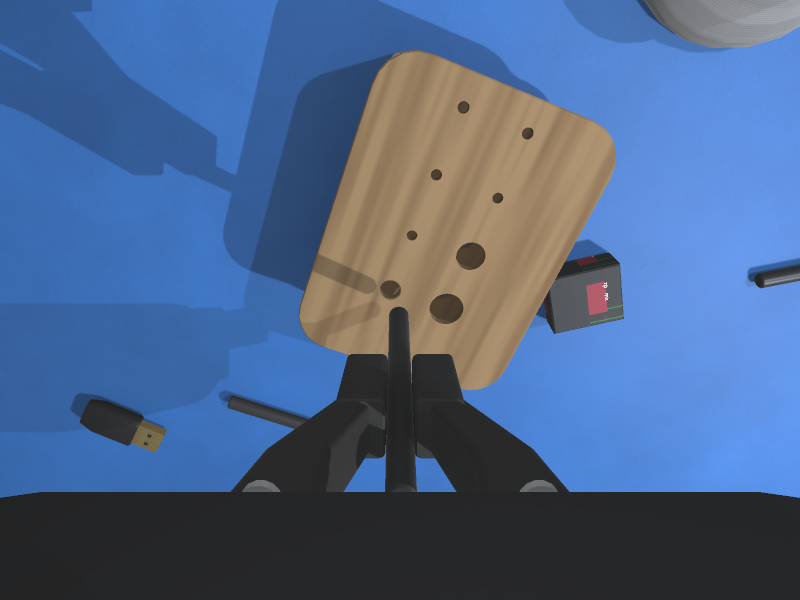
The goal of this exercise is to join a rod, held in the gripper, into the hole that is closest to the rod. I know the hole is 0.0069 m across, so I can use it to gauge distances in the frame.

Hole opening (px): (389, 290)
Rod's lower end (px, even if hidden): (398, 314)
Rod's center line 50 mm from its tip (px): (400, 413)
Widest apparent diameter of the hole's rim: 20 px
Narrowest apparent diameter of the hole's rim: 18 px
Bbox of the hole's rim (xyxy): [379, 280, 400, 299]
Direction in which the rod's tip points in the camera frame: [-0.01, -0.44, 0.90]
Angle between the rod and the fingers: 10.8°
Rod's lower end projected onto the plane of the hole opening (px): (398, 299)
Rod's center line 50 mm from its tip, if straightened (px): (400, 413)
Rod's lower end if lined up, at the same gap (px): (389, 304)
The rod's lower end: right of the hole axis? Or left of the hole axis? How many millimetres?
Right, 3.0 mm
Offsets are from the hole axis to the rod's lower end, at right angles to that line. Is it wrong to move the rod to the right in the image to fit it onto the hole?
Yes
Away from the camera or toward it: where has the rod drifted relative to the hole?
Away from it
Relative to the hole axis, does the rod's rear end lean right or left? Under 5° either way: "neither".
neither
